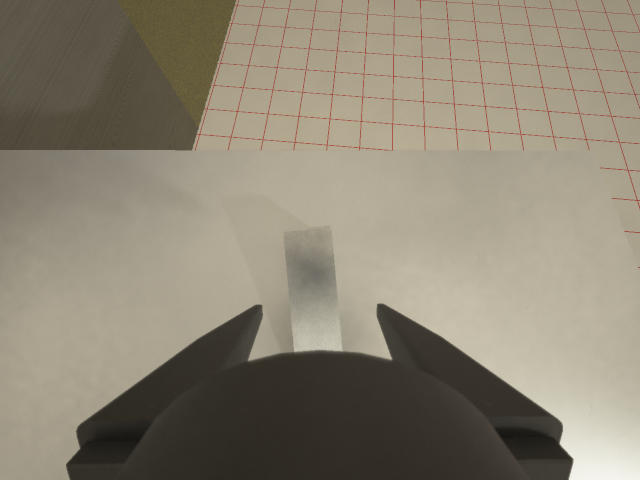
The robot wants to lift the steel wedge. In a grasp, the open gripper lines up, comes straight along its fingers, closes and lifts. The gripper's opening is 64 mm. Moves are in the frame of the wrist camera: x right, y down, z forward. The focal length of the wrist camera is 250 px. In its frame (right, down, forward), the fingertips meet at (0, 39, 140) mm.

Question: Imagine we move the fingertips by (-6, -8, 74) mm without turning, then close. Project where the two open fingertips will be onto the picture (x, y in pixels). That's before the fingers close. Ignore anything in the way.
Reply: (275, 276) and (350, 275)

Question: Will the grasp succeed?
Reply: Yes.
